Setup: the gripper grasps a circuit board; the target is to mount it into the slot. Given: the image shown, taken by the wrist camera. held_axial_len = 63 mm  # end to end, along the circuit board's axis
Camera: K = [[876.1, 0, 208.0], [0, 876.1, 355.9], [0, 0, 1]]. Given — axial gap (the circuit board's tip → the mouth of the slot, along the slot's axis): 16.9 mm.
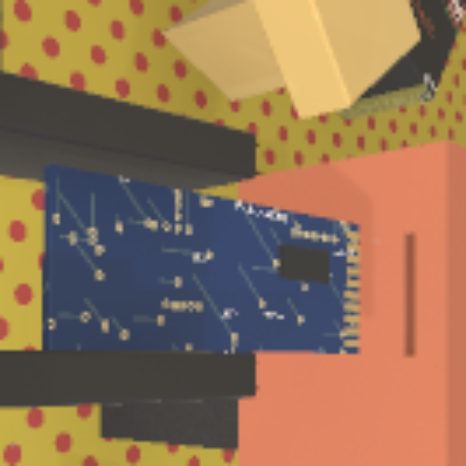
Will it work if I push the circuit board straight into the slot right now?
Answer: Yes. It's lined up and straight, so slide it straight in.
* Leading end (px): (355, 289)
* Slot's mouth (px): (408, 294)
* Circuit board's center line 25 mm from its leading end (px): (259, 279)
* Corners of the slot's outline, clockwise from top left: (403, 234), (413, 233), (413, 355), (403, 355)
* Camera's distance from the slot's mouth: 16.5 cm
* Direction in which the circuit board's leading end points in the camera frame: [0.69, 0.00, 0.73]
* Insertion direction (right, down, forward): [0.69, 0.00, 0.73]
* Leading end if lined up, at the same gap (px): (355, 289)
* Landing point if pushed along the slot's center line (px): (408, 294)
